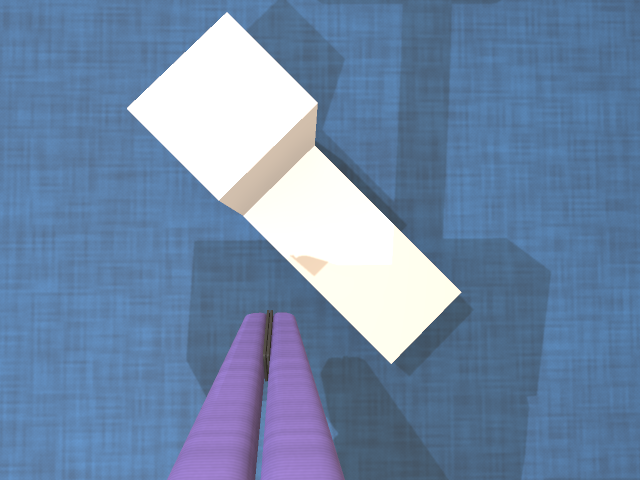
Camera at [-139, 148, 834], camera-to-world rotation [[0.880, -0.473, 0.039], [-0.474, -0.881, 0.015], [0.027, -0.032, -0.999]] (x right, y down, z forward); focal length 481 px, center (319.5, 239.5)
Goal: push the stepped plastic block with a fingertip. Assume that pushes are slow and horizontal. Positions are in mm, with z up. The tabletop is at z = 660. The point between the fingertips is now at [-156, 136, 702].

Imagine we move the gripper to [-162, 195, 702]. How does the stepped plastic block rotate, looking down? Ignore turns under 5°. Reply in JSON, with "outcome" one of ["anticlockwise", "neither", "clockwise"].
{"outcome": "neither"}

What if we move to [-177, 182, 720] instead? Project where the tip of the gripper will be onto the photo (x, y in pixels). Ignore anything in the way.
[92, 202]

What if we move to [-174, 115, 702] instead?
[252, 425]
